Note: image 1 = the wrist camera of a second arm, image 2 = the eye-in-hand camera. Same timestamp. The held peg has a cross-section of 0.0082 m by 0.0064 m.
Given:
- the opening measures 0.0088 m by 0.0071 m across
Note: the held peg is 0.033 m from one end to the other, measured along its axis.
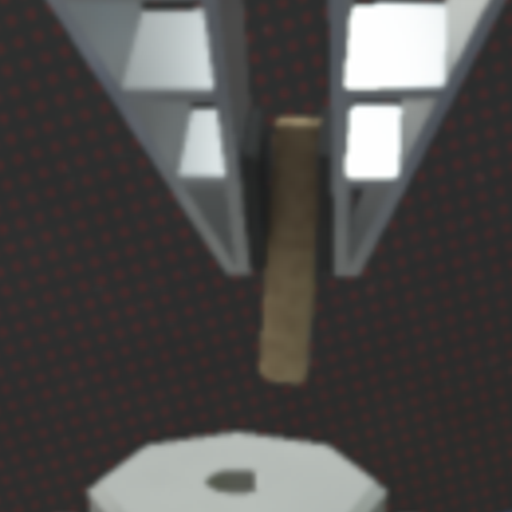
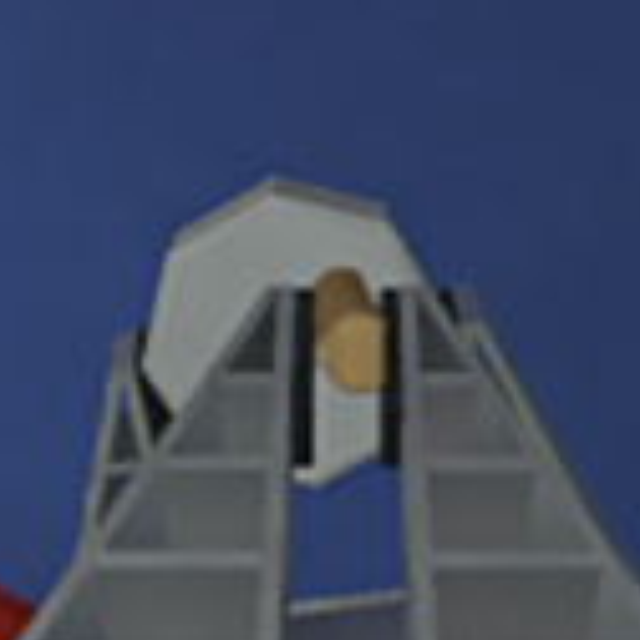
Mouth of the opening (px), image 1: (237, 480)
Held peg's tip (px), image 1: (289, 376)
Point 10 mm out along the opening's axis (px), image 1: (237, 411)
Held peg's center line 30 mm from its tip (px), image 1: (305, 145)
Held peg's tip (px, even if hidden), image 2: (341, 298)
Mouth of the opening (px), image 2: (294, 347)
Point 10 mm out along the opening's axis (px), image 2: (293, 369)
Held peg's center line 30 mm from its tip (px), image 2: (358, 349)
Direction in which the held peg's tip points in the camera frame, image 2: [-0.05, -0.23, 0.97]
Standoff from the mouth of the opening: 12.1 mm
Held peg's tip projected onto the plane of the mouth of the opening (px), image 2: (339, 276)
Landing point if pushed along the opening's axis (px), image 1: (287, 457)
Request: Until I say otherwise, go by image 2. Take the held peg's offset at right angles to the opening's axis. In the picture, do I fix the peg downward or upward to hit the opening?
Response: Fix it downward in the picture.
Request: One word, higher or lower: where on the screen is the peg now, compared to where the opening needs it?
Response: higher
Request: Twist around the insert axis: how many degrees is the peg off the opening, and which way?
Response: 8°, clockwise
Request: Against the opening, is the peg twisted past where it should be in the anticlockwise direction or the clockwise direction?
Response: clockwise
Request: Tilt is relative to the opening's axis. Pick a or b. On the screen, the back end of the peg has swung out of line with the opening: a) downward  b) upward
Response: b
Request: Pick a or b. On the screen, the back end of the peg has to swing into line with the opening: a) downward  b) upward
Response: a
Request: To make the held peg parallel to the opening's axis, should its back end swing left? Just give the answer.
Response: Yes
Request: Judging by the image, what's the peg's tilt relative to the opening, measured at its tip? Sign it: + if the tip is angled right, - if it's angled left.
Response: -2°
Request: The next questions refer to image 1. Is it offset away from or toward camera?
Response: Away
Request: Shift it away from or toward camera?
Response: Toward
